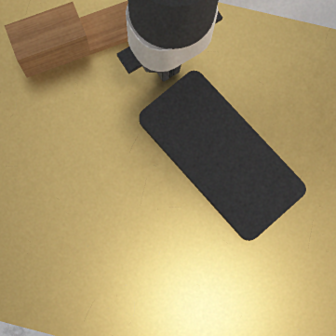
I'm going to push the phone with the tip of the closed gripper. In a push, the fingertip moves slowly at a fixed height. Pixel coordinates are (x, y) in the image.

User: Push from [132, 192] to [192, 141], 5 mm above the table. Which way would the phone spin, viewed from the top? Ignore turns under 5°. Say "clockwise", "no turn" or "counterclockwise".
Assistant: clockwise
